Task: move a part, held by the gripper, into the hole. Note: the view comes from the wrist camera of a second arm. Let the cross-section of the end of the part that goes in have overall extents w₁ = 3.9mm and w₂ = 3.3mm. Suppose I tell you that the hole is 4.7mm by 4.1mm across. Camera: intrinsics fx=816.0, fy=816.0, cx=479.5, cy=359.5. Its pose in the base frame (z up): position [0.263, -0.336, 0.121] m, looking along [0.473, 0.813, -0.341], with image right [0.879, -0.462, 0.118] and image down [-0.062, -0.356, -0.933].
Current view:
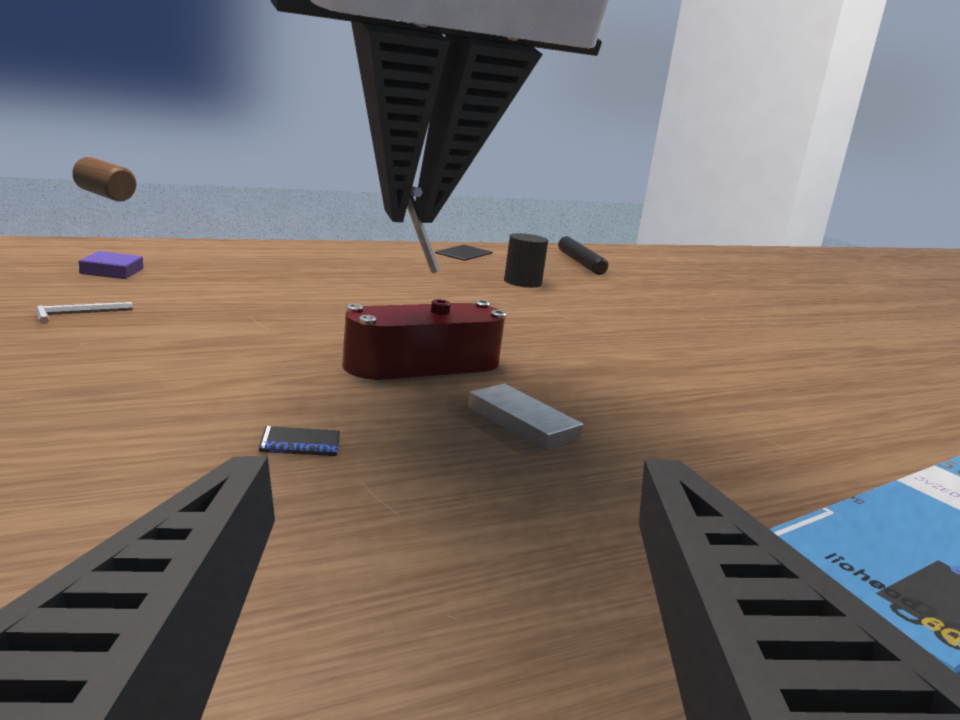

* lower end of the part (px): [435, 271]
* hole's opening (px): [441, 301]
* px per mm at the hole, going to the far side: 0.7
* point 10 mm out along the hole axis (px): [443, 278]
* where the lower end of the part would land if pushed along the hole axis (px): [432, 299]
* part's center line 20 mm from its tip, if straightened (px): [440, 223]

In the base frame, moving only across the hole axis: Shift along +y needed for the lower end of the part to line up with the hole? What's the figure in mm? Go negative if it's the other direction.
-3.3

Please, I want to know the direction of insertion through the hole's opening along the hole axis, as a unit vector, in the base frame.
[0.00, 0.00, -1.00]

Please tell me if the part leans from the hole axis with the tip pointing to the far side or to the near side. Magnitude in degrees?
7° to the far side

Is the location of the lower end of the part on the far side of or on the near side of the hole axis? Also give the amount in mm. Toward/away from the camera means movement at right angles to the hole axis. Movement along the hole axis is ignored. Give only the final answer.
1.8 mm to the far side

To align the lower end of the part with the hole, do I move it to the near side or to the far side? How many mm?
1.8 mm to the near side

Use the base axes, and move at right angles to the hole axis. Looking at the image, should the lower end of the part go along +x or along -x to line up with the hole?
+x

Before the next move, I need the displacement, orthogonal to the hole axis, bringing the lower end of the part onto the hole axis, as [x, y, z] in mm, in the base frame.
[2.5, -3.3, 0.0]

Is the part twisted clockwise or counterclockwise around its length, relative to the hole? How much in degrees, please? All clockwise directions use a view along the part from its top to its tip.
Hard to tell from this view: probably between 32° clockwise and 18° counterclockwise. A closer look or another angle would help.

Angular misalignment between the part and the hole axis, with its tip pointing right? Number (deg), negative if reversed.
24

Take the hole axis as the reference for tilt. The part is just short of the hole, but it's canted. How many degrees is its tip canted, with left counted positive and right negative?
-24°
